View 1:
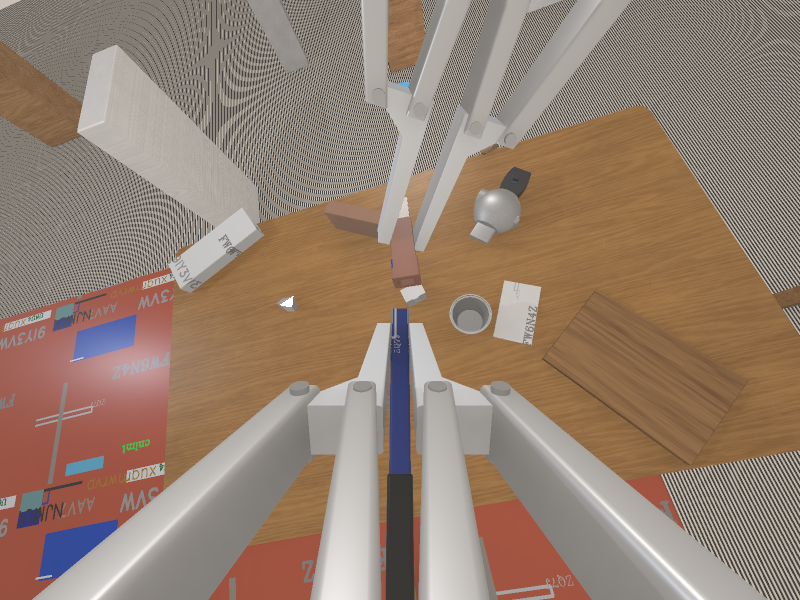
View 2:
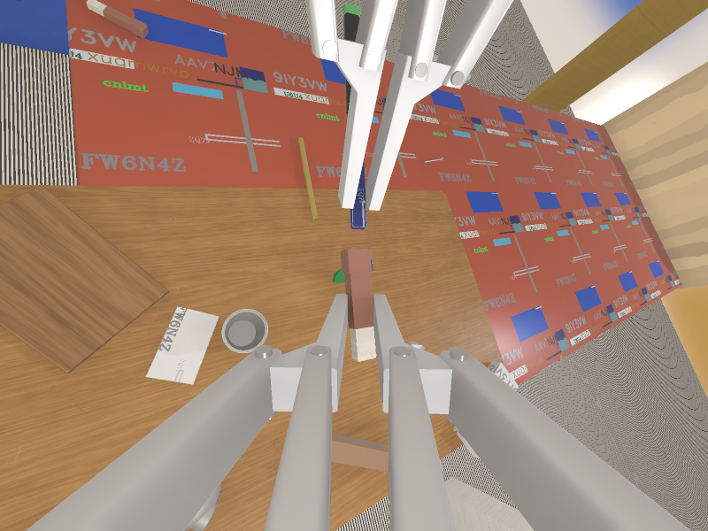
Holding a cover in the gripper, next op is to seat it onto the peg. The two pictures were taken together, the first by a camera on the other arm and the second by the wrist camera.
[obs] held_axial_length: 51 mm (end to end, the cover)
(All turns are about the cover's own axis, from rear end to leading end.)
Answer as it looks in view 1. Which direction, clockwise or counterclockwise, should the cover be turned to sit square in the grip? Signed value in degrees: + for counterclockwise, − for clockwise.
-27

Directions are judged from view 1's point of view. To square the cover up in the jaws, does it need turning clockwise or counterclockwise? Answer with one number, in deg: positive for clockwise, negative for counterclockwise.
27

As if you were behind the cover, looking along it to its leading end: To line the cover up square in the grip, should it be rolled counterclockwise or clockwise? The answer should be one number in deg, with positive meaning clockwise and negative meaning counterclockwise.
-27
